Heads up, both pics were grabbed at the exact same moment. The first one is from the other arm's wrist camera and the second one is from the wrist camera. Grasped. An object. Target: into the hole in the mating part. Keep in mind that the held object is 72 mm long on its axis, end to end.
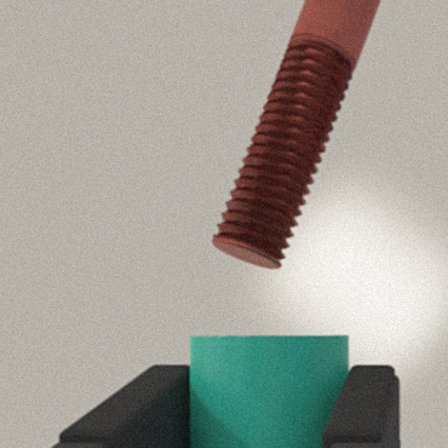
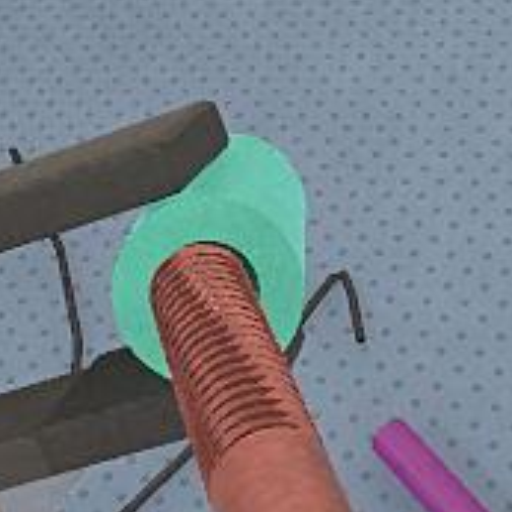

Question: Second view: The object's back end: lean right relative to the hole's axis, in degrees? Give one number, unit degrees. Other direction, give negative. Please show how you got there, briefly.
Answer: Leading end at (197, 287)
30 mm back along its center line: (255, 442)
If it were straight, that would be at (170, 376)
The difference has a component of 100.8 px right
At about 10.47 px/mm, that's 100.8 / 10.47 = 9.6 mm
Its back end leans asin(9.6 / 30) = 19° that way, so its leading end points left
Final answer: 19
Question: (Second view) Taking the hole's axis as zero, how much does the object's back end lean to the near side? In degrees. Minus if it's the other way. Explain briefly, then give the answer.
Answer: Leading end at (197, 287)
30 mm back along its center line: (255, 442)
If it were straight, that would be at (170, 376)
The difference has a component of 48.5 px to the far side
At about 10.23 px/mm, that's 48.5 / 10.23 = 4.7 mm
Its back end leans asin(4.7 / 30) = 9° that way, so its leading end points to the near side
Final answer: -9
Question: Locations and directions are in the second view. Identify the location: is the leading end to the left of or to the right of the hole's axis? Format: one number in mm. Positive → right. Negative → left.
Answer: -1.4
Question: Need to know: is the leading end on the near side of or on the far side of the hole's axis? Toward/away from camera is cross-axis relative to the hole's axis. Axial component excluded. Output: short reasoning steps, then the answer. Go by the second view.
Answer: The second view: leading end at (197, 287), hole at (207, 292)
The first view: leading end at (246, 256), hole at (270, 335)
Let g be the gap along the axis, d the offset away from the second view's camera, and s the offset to the right in the second view
s ≈ -1.4 mm
In the second view it looks -0.3 mm out along the axis: 0.29 g + 0.96 d + 0.01 s = -0.3
In the first view it looks 12.6 mm out along the axis: 1.0 g = 12.6
Solving: g = 12.6 mm, d = -4.1 mm
Final answer: near side
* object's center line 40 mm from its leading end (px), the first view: (330, 34)
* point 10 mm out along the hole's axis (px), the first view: (270, 271)
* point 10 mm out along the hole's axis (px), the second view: (201, 316)
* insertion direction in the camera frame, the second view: [0.01, -0.09, 1.00]
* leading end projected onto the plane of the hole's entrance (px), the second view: (205, 259)
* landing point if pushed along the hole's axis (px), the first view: (246, 335)
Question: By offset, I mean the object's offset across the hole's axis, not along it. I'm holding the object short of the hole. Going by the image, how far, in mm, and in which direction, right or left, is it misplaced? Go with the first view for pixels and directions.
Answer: 3.7 mm, left
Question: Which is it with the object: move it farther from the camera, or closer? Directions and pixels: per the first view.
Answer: Move it closer to the camera, 2.1 mm.
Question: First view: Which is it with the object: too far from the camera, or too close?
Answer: Too far from the camera, 2.1 mm.
